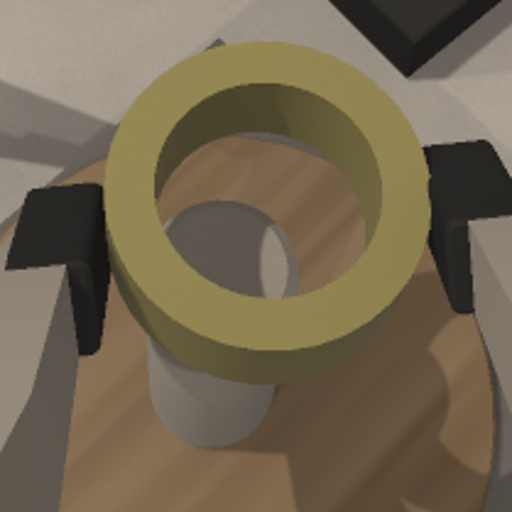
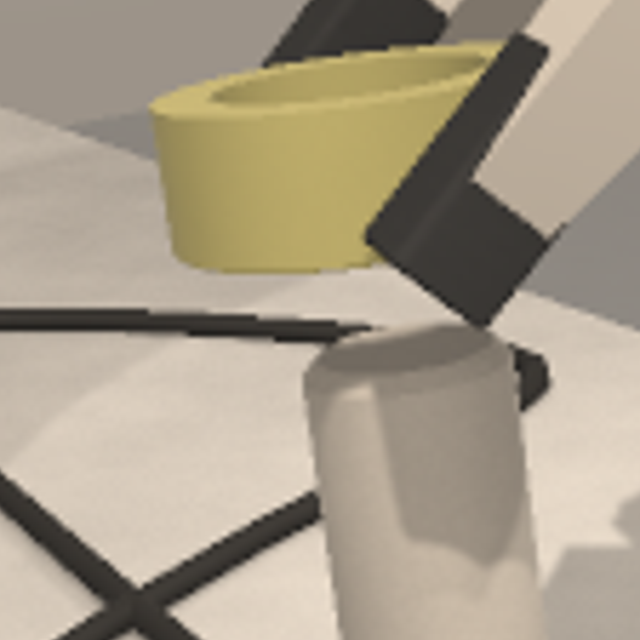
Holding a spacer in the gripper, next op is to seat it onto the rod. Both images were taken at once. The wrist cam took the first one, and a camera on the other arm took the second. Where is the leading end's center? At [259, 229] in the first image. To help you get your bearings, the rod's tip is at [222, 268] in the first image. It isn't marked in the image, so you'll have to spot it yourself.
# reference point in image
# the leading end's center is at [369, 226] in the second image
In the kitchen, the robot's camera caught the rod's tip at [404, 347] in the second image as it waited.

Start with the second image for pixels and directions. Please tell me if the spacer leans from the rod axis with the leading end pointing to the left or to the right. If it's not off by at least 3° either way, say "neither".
neither

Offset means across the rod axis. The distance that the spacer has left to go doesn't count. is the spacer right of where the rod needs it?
no

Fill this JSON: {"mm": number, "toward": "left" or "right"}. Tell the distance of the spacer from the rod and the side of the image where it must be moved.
{"mm": 2, "toward": "right"}

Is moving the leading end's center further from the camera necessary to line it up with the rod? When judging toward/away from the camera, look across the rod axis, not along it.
no

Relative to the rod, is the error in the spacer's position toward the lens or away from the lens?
Away from the lens

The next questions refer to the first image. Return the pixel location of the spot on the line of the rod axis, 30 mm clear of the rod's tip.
[232, 159]

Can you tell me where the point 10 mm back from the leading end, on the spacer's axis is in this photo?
[266, 194]

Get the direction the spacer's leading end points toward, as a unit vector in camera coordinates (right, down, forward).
[-0.06, 0.54, 0.84]

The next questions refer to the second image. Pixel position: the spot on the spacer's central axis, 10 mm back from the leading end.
[353, 105]

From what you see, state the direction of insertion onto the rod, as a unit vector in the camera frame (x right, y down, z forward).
[0.13, 0.95, 0.28]

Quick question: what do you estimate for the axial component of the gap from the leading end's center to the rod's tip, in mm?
10

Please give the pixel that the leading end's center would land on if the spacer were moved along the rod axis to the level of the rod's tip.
[384, 339]

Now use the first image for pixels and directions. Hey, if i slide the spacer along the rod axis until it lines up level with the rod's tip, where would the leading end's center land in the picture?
[254, 261]
